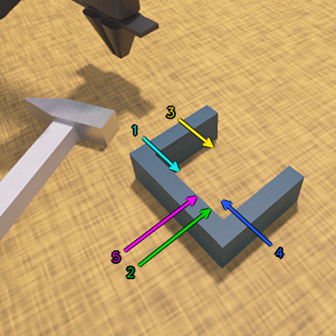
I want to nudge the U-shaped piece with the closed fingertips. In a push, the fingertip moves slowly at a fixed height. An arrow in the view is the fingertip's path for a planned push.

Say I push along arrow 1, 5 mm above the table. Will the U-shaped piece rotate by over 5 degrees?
No.
